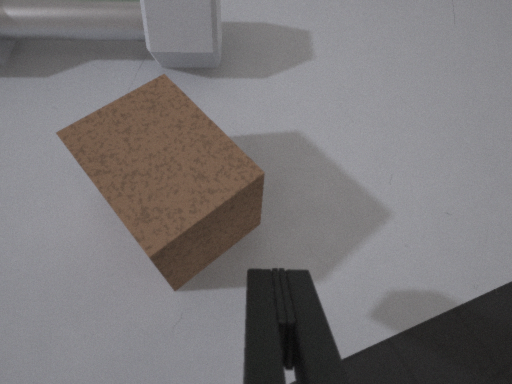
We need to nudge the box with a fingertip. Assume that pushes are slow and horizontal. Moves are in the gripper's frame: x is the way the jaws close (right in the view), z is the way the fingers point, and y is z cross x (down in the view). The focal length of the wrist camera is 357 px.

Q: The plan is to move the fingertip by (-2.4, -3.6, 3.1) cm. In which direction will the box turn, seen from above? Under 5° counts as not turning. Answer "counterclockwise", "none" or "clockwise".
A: counterclockwise
